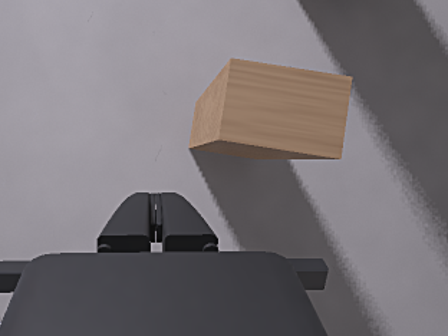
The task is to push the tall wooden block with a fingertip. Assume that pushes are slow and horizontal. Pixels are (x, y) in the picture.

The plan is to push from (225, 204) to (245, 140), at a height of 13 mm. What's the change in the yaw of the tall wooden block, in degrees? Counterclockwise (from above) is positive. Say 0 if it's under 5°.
16

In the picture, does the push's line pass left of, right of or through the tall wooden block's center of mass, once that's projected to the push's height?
Right of it

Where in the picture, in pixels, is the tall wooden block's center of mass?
(247, 122)

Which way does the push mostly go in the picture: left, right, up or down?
up
